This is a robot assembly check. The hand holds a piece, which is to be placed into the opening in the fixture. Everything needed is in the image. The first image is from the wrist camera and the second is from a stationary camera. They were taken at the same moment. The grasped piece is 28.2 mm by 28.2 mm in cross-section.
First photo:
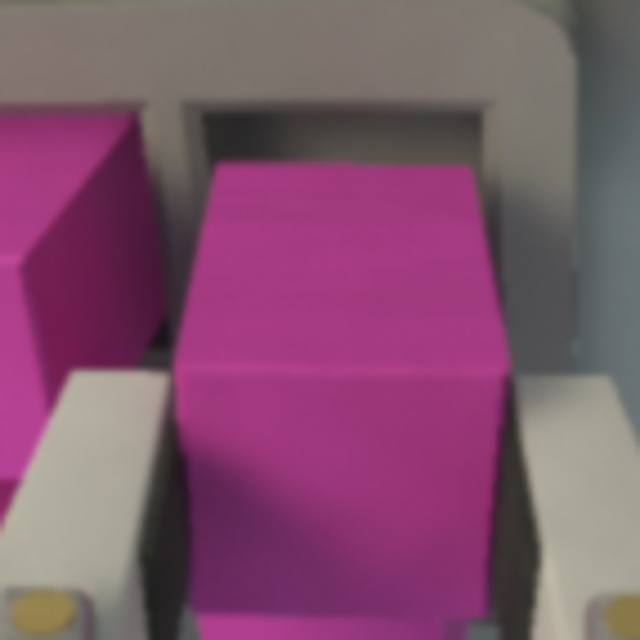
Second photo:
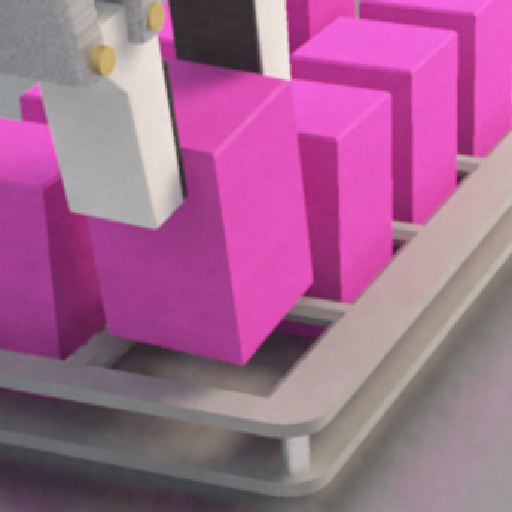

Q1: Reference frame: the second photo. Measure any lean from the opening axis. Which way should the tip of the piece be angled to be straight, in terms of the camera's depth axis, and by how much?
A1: Toward the camera, 8°
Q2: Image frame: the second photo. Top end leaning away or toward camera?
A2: toward
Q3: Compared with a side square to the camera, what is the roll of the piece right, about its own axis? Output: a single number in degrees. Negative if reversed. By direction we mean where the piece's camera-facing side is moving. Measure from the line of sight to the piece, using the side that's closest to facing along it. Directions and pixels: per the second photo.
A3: -34
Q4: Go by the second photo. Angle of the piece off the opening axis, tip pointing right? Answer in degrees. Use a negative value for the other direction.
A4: +4
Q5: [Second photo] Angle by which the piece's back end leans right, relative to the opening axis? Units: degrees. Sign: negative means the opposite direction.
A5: -4
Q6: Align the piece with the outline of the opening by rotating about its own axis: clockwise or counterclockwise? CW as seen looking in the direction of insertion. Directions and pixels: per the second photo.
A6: Counterclockwise
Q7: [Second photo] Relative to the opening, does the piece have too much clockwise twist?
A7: Yes.
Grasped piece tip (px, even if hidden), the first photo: (342, 274)
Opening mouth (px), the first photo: (346, 245)
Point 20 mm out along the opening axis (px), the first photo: (315, 329)
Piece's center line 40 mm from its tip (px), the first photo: (340, 476)
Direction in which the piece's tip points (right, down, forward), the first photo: [0.01, -0.46, 0.89]
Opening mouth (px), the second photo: (219, 337)
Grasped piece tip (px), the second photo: (212, 310)
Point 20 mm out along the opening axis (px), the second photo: (213, 240)
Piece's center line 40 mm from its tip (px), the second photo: (185, 123)
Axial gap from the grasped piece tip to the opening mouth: 5.8 mm
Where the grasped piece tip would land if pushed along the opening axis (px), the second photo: (214, 338)
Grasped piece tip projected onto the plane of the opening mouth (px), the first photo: (350, 251)
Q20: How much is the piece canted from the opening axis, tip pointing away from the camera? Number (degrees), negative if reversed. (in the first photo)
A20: +4
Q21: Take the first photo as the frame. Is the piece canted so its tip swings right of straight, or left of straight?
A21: Left
